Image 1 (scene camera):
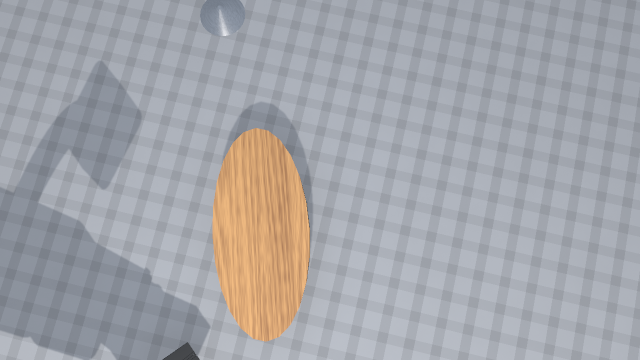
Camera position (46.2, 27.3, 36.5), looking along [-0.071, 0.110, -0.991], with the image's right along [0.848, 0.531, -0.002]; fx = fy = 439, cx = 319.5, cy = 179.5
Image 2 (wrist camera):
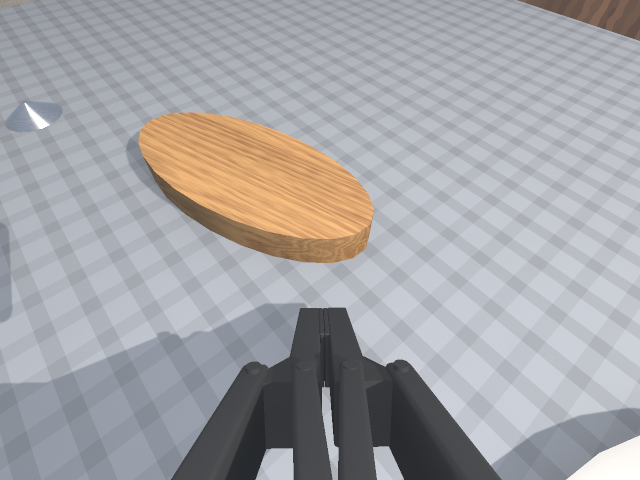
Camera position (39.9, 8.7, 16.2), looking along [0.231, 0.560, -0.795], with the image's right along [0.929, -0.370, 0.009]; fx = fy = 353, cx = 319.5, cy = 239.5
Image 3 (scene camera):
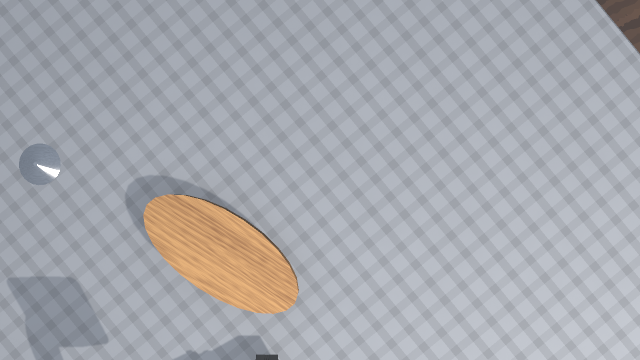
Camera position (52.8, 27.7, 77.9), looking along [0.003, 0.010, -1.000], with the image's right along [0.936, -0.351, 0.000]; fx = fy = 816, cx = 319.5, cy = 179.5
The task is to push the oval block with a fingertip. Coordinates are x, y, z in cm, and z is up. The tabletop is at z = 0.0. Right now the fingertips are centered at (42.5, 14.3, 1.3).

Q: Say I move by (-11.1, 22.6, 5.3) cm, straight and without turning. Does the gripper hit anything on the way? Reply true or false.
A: false

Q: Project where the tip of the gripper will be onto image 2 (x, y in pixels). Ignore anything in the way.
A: (15, 31)

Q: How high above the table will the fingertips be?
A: 6.6 cm
